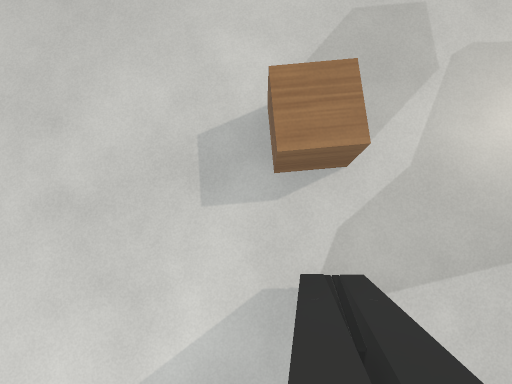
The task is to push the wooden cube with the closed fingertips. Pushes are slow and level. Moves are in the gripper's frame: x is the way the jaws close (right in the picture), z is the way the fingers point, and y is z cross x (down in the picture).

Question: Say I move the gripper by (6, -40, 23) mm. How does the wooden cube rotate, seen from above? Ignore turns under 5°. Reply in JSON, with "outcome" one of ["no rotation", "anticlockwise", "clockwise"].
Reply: {"outcome": "anticlockwise"}

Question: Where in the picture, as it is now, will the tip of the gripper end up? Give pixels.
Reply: (342, 145)

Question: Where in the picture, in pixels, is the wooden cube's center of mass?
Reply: (311, 121)
